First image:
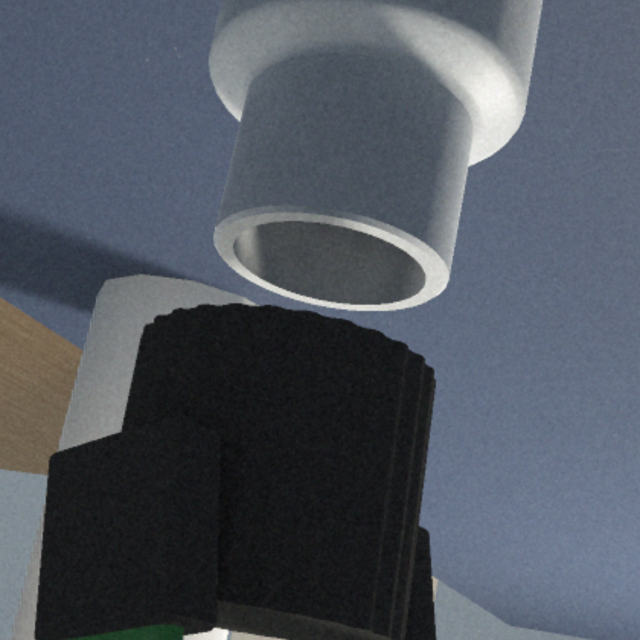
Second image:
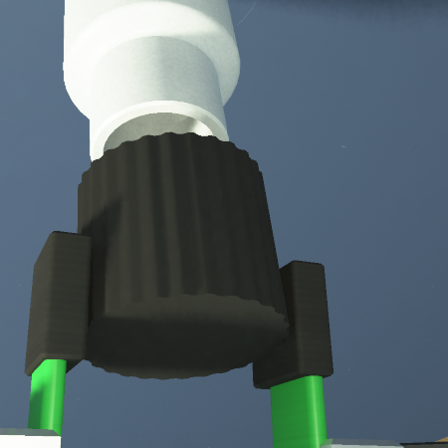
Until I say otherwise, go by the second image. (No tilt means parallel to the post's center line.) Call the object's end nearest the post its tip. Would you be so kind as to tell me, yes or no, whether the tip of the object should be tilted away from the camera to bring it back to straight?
Yes

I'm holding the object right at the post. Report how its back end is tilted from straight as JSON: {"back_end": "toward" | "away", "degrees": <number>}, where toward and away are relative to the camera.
{"back_end": "away", "degrees": 3.1}

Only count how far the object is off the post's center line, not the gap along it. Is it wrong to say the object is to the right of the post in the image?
No

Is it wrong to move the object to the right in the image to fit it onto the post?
Yes

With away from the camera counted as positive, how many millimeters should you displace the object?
2.8 mm

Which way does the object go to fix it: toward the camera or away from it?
Away from the camera, 2.8 mm.

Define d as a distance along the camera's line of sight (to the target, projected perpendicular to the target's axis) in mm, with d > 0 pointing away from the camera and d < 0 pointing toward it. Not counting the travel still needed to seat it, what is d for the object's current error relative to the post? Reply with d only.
-2.8
